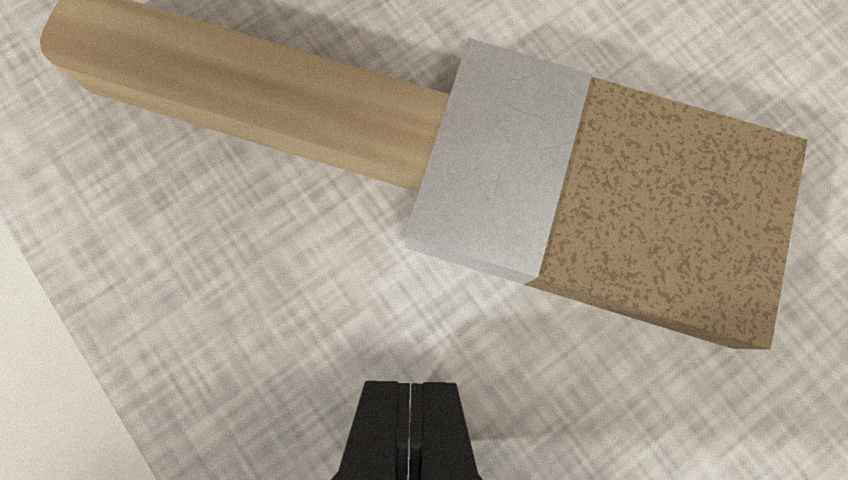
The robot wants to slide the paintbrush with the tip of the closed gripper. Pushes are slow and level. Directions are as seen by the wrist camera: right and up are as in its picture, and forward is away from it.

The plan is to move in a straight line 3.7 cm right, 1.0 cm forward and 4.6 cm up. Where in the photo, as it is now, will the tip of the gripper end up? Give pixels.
[593, 175]

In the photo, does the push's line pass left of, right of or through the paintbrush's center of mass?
Right of it

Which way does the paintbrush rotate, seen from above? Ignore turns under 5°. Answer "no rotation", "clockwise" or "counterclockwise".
counterclockwise

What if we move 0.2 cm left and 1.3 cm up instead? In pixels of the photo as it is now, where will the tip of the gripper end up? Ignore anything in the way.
[396, 349]

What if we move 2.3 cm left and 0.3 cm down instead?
[285, 437]
